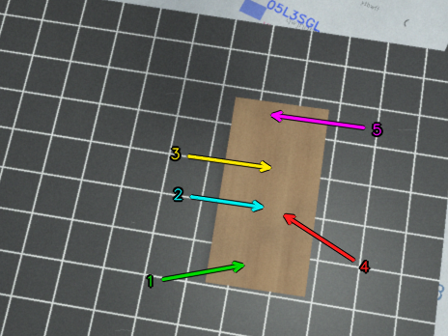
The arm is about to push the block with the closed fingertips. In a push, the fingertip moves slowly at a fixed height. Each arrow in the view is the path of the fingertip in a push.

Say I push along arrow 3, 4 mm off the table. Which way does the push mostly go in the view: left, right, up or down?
right

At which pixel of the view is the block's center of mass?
(268, 202)

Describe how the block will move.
It slides, and turns clockwise by about 30° (seen from above).
